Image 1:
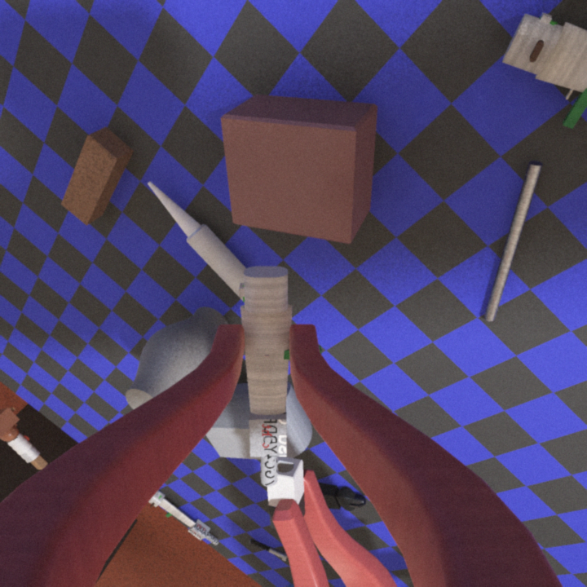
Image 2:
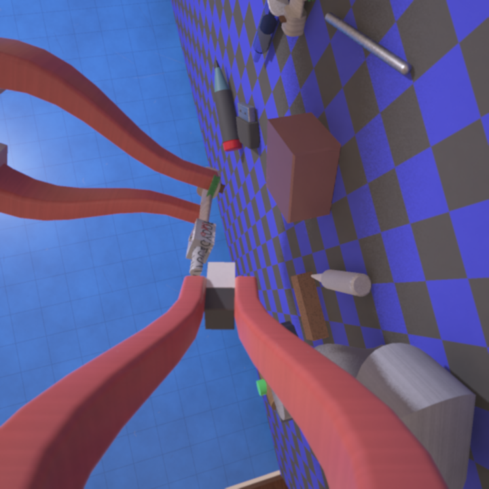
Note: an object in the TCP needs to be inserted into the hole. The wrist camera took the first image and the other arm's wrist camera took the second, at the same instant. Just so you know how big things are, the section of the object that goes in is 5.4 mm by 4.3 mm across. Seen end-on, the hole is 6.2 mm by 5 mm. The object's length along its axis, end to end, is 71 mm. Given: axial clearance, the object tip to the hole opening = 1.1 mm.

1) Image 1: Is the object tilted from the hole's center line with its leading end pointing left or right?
Left
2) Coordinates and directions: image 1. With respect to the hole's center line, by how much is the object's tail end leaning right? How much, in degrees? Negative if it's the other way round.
3
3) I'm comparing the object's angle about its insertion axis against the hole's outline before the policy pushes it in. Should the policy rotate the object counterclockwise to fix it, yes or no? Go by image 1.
No.
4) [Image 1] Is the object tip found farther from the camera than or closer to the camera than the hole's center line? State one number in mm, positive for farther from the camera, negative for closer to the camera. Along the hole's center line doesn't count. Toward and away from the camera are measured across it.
-8
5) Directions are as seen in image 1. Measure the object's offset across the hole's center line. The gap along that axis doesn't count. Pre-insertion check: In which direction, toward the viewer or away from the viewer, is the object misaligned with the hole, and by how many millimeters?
Toward the viewer, 8 mm
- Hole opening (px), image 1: (284, 465)
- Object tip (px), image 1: (269, 480)
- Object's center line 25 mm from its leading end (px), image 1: (268, 414)
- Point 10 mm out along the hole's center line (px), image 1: (282, 441)
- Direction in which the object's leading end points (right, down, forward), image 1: [0.00, 0.94, 0.34]
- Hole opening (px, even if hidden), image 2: (221, 271)
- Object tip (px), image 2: (196, 273)
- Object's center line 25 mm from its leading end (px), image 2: (202, 232)
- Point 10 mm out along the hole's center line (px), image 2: (222, 255)
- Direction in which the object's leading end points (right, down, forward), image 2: [0.00, 0.63, -0.77]
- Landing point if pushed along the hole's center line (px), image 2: (196, 275)
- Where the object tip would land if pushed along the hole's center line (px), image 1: (269, 483)
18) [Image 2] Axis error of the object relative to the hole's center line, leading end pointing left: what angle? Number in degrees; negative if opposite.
1
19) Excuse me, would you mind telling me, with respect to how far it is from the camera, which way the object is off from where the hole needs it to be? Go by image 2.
Too far from the camera
